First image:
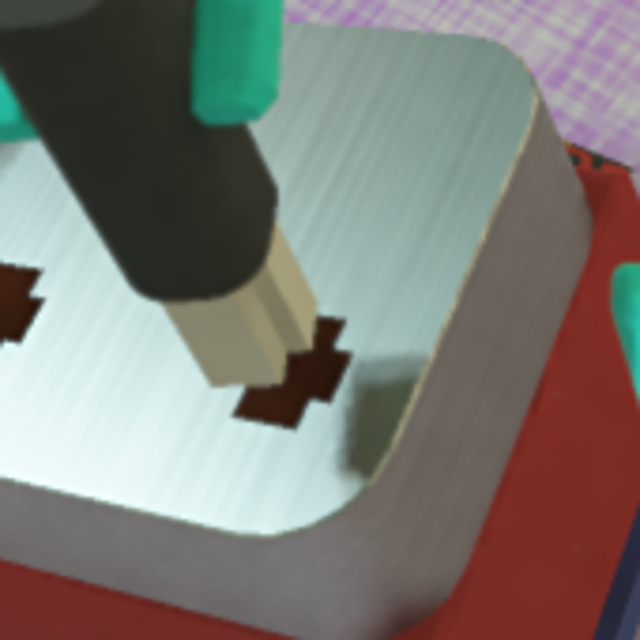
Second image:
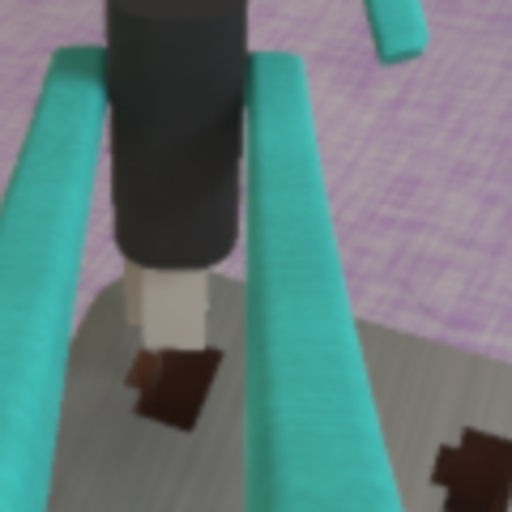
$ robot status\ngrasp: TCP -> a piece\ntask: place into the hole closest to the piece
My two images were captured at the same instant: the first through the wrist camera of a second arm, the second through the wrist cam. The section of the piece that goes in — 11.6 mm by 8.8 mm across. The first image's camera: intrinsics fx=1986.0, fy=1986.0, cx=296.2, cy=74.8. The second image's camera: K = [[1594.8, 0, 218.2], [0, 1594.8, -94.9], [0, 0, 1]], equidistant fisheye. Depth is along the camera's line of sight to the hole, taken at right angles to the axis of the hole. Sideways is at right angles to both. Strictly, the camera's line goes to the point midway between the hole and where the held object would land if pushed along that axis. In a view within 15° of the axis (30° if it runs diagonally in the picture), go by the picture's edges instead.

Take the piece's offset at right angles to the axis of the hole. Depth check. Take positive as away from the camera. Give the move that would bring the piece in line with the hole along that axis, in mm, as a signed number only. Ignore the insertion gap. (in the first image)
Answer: +3.2
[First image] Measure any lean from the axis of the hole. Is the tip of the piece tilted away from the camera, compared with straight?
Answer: Yes
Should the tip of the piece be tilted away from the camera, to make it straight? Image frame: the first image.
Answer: No
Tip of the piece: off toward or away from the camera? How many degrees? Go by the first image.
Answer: Away, 4°
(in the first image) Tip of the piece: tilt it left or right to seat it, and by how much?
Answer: Right by 3°
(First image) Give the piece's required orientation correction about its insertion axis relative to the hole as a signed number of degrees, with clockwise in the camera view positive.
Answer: 17°
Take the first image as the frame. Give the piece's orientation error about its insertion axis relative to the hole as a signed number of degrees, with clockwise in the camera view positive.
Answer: -17°
